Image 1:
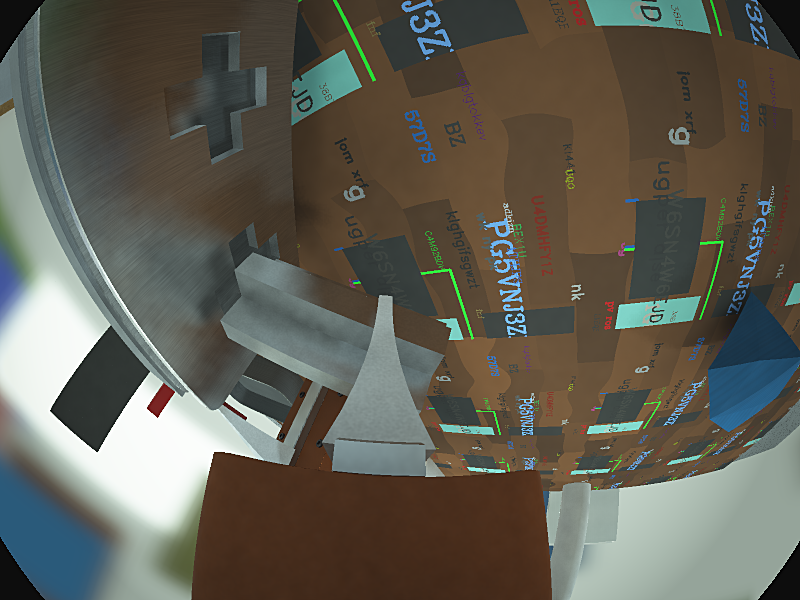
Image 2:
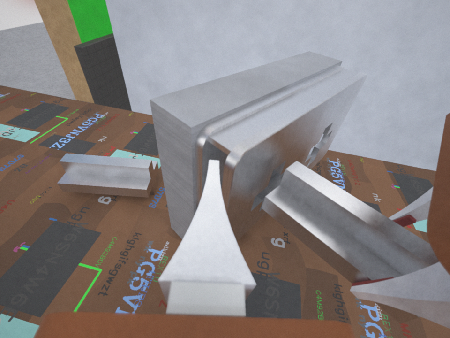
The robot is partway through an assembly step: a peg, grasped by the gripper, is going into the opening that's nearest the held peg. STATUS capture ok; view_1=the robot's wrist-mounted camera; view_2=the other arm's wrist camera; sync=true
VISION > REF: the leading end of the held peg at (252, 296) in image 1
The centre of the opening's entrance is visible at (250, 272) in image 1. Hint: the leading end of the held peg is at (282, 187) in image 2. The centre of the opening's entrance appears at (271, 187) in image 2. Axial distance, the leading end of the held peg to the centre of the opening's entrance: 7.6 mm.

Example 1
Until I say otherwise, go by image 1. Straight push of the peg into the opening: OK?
Not yet. Swing the peg's rear end 2° closer to the camera, pivoting on its tip. Shift the peg 0.9 cm up in the image and 0.3 cm farther from the camera. Then push it straight in.
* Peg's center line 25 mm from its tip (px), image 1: (301, 318)
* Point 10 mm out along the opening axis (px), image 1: (268, 278)
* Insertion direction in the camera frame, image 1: [-0.94, -0.32, 0.11]
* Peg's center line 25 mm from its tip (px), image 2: (316, 212)
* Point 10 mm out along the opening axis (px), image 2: (283, 196)
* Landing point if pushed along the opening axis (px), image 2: (272, 180)
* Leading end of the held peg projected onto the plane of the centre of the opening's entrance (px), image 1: (239, 290)
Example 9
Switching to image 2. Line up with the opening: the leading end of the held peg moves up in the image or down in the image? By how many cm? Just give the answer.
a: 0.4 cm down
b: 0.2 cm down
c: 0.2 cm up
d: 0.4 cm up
a
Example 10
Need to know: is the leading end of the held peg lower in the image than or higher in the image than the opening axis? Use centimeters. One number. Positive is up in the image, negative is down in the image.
0.4
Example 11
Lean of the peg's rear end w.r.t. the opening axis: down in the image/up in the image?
Down
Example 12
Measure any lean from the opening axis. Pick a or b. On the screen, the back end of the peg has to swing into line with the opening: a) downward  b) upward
b
